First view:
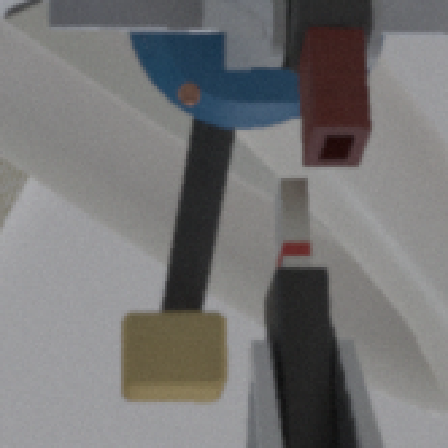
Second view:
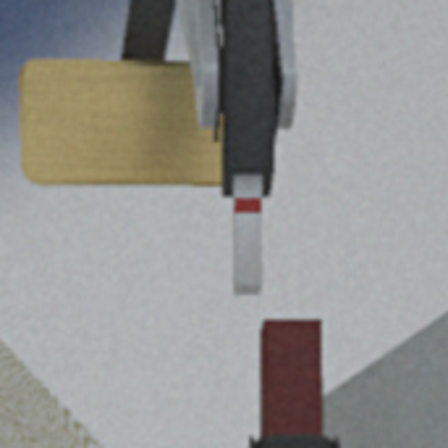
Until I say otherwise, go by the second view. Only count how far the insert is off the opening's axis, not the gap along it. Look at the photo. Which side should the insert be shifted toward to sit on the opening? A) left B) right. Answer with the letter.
B

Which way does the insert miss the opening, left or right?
left

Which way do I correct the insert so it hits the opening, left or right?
right

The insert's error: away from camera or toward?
Toward the camera.
